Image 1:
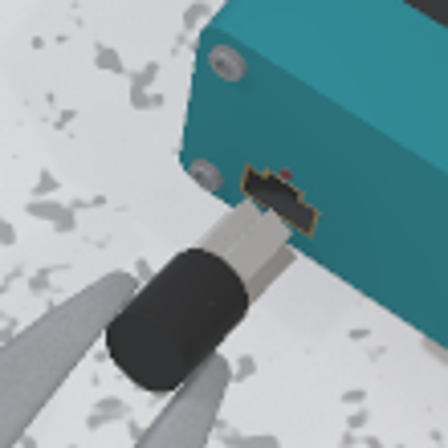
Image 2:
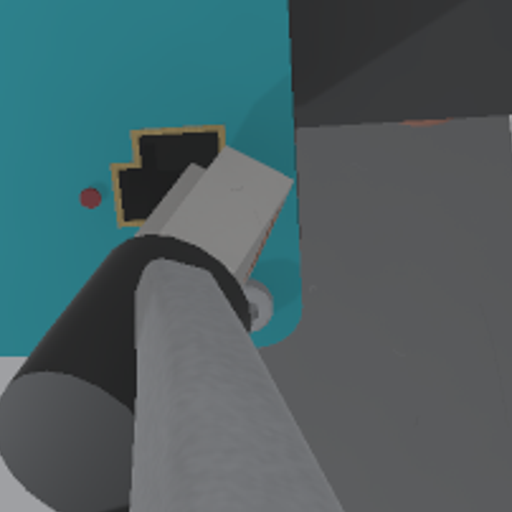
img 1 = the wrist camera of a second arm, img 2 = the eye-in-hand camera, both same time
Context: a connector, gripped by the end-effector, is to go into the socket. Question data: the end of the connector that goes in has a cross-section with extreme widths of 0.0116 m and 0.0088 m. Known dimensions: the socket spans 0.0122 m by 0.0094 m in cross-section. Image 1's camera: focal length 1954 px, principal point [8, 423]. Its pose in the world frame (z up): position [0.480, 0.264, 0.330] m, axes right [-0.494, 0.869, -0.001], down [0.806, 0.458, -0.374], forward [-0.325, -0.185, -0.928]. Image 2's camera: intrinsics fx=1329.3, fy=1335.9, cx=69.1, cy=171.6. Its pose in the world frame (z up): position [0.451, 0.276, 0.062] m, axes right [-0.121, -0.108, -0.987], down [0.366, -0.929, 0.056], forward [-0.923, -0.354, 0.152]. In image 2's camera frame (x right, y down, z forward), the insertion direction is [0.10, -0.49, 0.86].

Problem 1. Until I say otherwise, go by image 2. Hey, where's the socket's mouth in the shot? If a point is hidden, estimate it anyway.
[183, 192]
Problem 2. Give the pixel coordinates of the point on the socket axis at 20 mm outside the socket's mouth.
[175, 321]
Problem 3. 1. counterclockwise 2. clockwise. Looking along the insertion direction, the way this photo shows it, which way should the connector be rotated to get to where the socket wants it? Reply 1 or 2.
1
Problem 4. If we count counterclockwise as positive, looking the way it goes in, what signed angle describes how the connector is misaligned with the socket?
-24°
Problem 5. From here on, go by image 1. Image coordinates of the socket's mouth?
[279, 201]
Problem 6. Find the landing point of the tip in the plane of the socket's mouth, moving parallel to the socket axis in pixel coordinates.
[275, 217]
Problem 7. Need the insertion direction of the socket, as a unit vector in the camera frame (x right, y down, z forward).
[0.61, -0.73, 0.29]
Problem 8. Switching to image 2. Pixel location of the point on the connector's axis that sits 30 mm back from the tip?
[95, 420]
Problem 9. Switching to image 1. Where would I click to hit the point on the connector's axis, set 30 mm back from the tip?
[157, 341]
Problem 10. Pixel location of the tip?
[260, 235]
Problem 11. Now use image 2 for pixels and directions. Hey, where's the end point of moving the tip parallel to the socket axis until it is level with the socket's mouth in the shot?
[238, 188]
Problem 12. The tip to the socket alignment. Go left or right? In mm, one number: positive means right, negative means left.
-5
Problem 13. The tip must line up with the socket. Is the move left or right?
left
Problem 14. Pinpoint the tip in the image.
[238, 210]
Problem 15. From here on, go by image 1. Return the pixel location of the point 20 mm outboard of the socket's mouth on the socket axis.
[201, 296]
